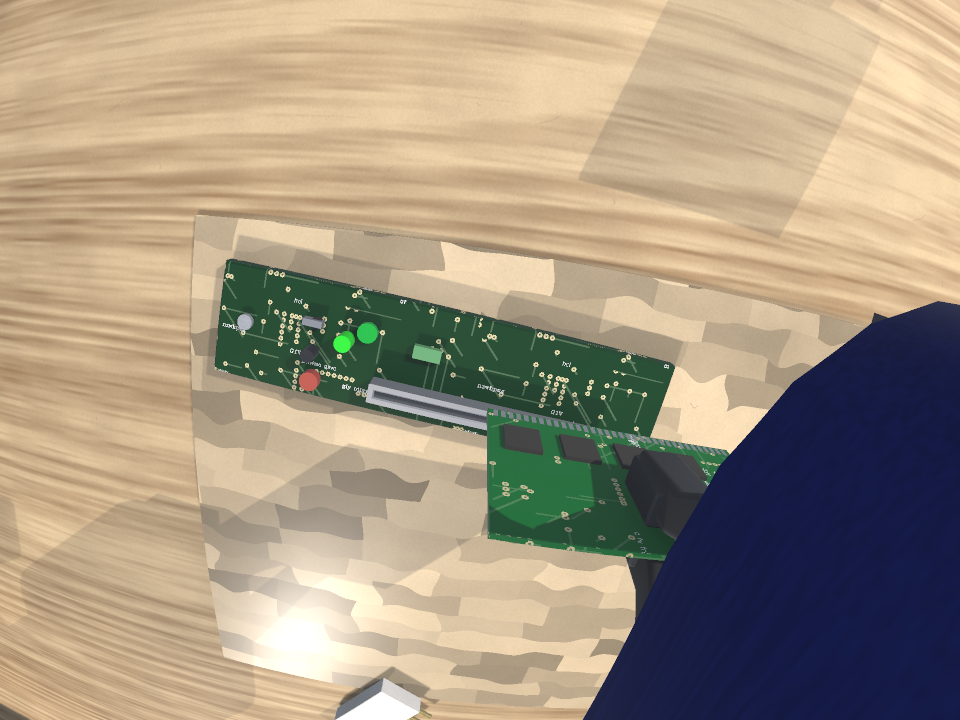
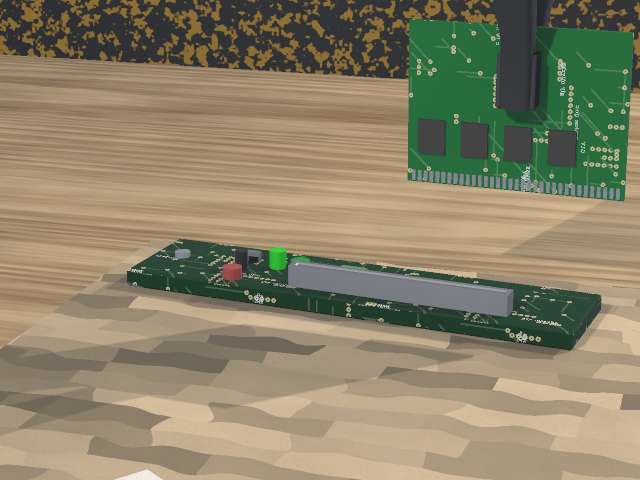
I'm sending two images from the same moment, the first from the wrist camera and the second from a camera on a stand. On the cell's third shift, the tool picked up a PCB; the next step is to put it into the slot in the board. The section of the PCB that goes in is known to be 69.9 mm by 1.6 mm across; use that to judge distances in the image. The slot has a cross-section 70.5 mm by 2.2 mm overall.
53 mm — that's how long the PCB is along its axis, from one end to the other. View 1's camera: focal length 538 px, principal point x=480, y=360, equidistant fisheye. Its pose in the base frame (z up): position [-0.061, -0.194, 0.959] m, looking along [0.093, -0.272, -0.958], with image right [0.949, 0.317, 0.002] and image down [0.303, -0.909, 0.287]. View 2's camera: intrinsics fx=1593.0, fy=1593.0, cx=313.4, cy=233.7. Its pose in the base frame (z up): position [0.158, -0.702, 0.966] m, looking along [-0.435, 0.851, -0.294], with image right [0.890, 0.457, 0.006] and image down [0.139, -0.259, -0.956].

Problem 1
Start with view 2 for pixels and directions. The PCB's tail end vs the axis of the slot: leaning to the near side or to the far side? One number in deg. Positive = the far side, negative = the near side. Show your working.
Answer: If it were straight, the PCB would be seen about 75° from end-on
It's seen about 73° from end-on
Its tail end leans 75 - 73 = 2° to the near side, so its leading end points to the far side
Final answer: -2
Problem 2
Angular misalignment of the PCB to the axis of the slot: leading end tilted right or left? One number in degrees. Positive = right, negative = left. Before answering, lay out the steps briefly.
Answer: Leading end at x=513, y=190
20 mm back along its center line: x=515, y=129
If it were straight, that would be at x=516, y=128
The difference has a component of 0.8 px left
At about 3.21 px/mm, that's 0.8 / 3.21 = 0.2 mm
Its tail end leans asin(0.2 / 20) = 1° that way, so its leading end points right
Final answer: 1
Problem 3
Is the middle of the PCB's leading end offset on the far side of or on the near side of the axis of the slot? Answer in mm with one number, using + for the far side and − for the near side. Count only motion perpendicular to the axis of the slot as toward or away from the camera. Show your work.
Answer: View 2: leading end at x=513, y=190, slot at x=398, y=277
View 1: leading end at x=614, y=433, slot at x=482, y=419
Let g be the gap along the axis, d the offset away from view 2's camera, and s the offset to the right in view 2
s ≈ 35.8 mm
In view 2 it looks 28.6 mm out along the axis: 0.95 g + 0.32 d - 0.01 s = 28.6
In view 1 it looks 4.6 mm out along the axis: 0.39 g - 0.92 d - 0.04 s = 4.6
Solving: g = 28.6 mm, d = 5.6 mm
Final answer: 5.6
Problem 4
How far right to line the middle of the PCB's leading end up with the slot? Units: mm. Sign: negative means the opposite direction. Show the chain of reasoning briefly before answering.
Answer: Leading end at x=513, y=190, slot at x=398, y=277
Gap along the axis ≈ 28.7 mm
Pushed straight in, it lands at x=510, y=275
Its miss has a component of 111.6 px right
Scale that way ≈ 3.12 px/mm
Offset = 111.6 / 3.12 = 35.8 mm
Final answer: -35.8
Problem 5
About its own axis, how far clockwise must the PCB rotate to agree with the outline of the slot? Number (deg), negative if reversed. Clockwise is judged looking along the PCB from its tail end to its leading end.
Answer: 2
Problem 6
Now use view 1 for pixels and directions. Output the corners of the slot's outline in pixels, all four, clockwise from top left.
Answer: x=376, y=391, x=585, y=439, x=583, y=444, x=375, y=398
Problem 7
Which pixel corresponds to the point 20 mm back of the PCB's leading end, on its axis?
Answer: x=633, y=471
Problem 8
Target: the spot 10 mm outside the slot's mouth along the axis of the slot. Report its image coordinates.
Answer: x=482, y=432
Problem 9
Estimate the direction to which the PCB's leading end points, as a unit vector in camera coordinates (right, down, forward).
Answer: [0.01, -0.32, 0.95]
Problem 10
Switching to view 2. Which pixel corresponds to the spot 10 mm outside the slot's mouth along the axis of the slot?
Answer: x=399, y=247
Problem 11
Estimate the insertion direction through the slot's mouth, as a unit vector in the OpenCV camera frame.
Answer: [-0.01, 0.96, 0.29]
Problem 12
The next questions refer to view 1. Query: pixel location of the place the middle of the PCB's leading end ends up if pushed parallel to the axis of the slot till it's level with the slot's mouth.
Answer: x=593, y=396
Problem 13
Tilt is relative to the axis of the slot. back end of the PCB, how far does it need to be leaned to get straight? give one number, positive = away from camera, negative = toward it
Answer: -2°
